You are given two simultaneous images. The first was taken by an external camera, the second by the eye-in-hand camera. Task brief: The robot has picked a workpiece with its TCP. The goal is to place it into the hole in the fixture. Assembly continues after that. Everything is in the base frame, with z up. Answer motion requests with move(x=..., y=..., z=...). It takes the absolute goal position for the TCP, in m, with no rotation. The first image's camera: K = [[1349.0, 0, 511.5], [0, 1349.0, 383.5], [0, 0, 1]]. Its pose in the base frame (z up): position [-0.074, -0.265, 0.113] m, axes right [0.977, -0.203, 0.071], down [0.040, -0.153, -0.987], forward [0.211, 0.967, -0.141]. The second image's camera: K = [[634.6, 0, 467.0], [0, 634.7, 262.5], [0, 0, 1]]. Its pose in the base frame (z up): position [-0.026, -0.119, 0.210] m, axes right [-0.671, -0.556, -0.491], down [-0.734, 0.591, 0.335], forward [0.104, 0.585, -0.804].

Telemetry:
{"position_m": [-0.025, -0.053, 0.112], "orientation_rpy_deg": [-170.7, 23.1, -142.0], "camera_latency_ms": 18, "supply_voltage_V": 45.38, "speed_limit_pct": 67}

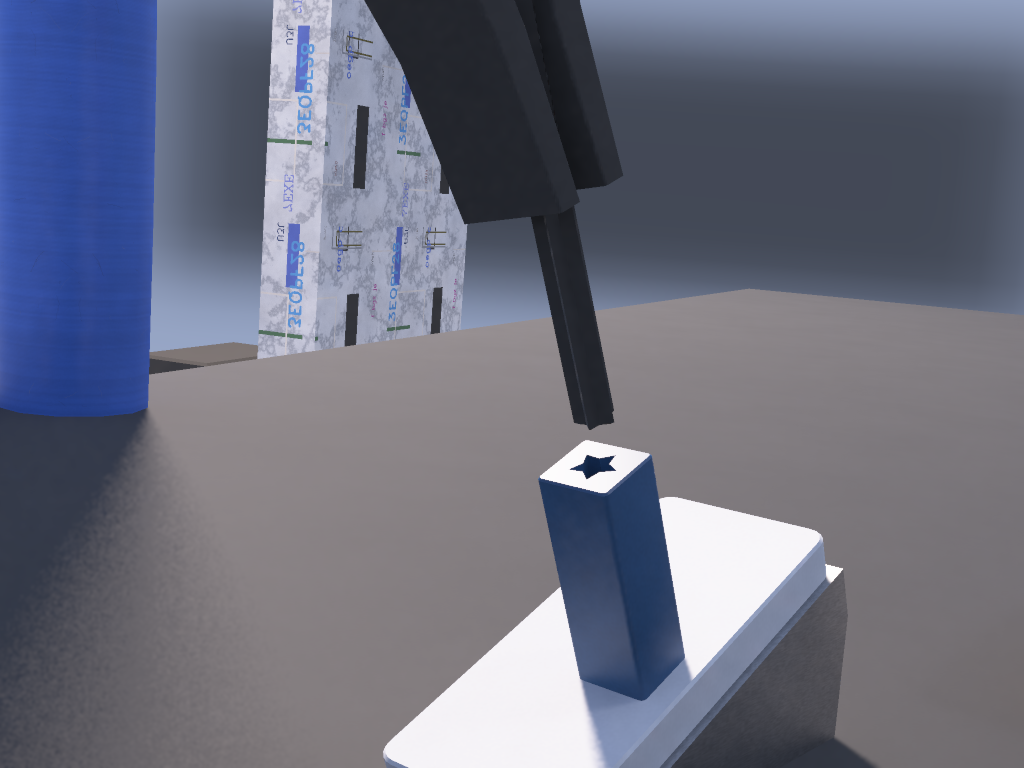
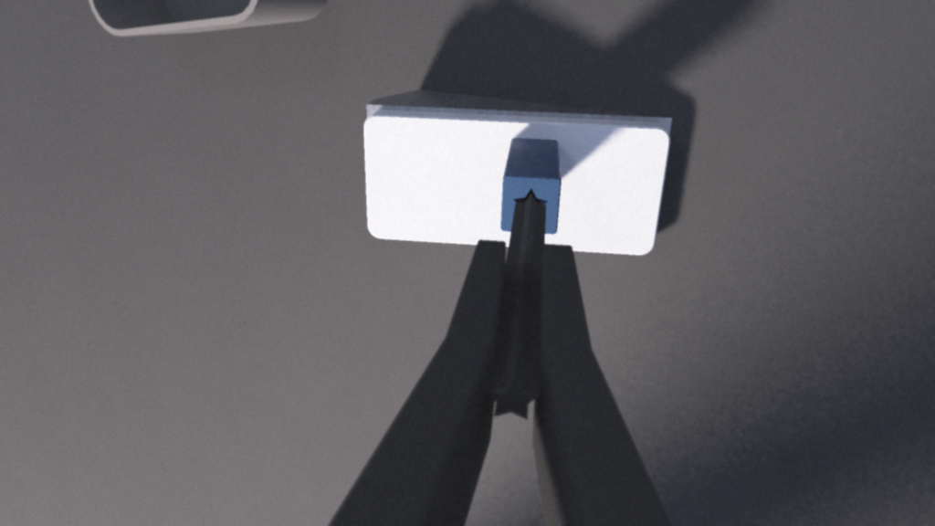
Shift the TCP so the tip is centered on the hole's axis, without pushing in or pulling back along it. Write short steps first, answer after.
Now at [-0.025, -0.053, 0.112]
Move by [-0.001, 0.002, 0.000]
x: -0.025 - 0.001 = -0.026
y: -0.053 + 0.002 = -0.051
z: 0.112 + 0.000 = 0.112
=> move(x=-0.026, y=-0.051, z=0.112)
